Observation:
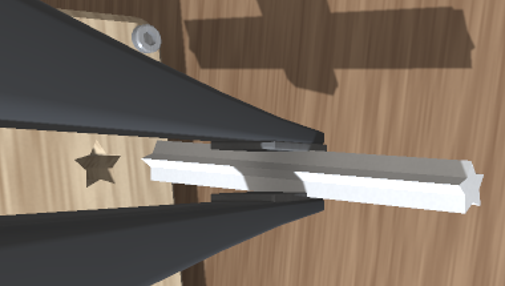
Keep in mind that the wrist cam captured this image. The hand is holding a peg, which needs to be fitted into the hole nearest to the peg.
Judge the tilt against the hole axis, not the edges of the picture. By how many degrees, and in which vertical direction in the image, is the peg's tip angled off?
4° up
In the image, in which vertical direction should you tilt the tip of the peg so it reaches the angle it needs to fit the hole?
Down
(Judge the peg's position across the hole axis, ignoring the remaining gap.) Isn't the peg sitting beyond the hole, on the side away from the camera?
Yes
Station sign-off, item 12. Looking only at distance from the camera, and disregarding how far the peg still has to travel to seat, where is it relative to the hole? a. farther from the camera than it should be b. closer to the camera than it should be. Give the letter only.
a
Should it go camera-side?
Yes.
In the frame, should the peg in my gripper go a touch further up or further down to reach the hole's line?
down
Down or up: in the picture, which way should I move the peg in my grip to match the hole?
down
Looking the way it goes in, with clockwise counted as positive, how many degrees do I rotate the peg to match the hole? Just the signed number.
+5
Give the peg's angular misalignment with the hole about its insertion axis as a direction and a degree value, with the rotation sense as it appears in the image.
anticlockwise 5 deg
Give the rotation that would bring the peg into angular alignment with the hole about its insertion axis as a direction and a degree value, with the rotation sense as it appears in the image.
clockwise 5 deg
